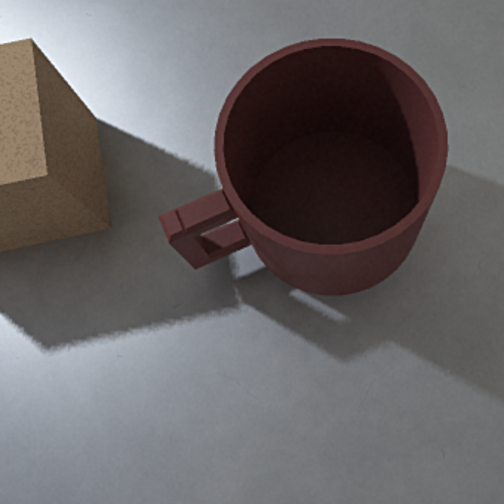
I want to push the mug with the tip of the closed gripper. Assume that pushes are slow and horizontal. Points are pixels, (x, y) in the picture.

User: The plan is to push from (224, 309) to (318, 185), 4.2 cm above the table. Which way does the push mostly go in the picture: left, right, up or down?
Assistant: up

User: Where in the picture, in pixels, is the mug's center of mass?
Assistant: (320, 191)

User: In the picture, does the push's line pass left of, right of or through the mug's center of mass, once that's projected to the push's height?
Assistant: Through it

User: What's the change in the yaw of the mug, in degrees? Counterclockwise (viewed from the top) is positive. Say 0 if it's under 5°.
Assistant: 0
